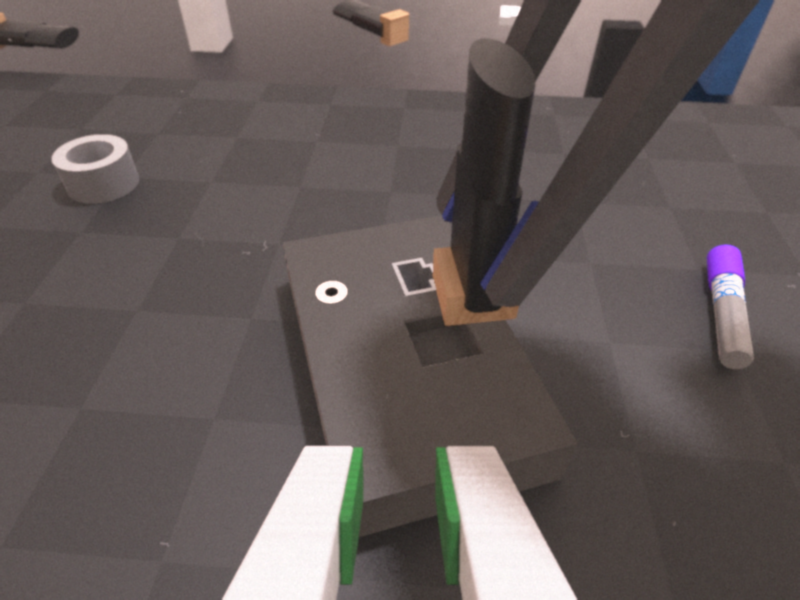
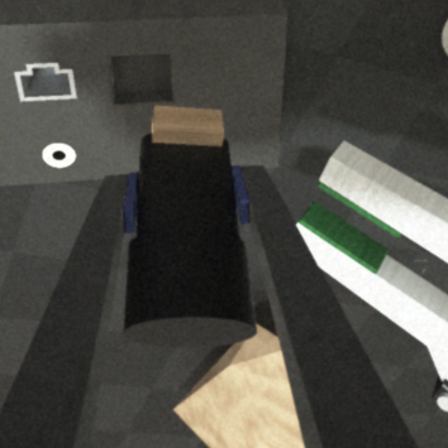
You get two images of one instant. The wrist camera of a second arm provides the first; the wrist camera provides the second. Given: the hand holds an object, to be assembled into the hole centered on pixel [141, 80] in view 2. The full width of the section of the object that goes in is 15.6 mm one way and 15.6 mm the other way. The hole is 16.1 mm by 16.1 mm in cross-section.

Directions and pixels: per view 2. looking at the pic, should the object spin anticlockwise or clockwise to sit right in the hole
anticlockwise

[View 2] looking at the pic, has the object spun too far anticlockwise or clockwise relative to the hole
clockwise

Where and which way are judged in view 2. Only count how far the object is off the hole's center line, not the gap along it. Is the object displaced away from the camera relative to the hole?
No

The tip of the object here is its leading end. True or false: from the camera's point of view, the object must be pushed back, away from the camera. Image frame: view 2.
True

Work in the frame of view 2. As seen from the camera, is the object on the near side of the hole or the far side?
near

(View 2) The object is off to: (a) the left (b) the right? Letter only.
b

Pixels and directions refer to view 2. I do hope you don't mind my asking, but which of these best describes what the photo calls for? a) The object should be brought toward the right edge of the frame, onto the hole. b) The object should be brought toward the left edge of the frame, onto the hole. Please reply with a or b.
b

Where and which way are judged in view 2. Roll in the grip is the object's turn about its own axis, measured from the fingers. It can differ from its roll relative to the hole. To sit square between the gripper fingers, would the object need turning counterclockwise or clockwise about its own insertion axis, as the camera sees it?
Counterclockwise

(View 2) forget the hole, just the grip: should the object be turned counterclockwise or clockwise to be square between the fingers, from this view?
counterclockwise

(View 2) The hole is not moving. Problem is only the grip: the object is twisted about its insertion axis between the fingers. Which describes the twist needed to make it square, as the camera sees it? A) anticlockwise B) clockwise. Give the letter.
A
